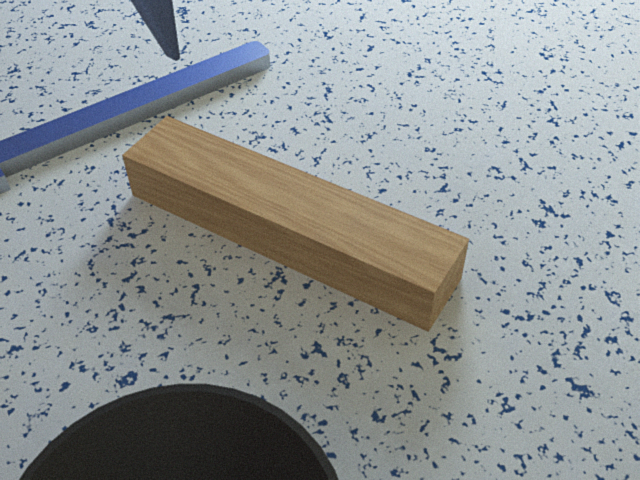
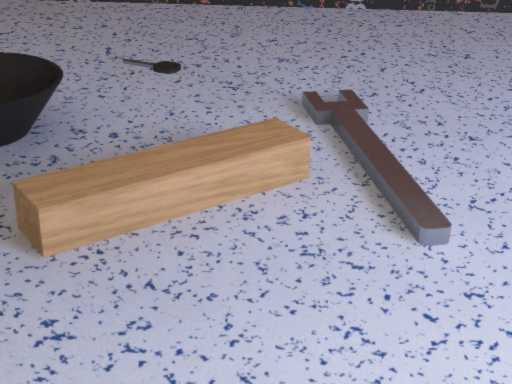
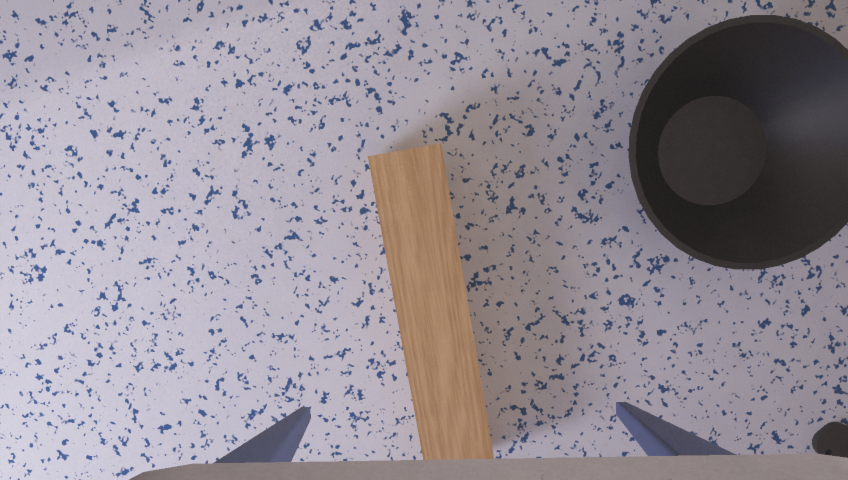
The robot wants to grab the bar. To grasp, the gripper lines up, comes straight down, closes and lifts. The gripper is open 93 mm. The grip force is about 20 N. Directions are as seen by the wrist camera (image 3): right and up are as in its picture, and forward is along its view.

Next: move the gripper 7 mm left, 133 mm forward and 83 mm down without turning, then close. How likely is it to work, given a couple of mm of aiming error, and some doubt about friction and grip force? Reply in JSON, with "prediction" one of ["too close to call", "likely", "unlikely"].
{"prediction": "unlikely"}

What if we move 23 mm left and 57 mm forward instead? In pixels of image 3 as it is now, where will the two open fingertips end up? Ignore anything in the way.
[286, 365] and [507, 362]

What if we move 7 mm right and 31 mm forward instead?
[348, 384] and [602, 379]

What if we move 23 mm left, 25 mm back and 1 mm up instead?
[198, 441] and [562, 435]
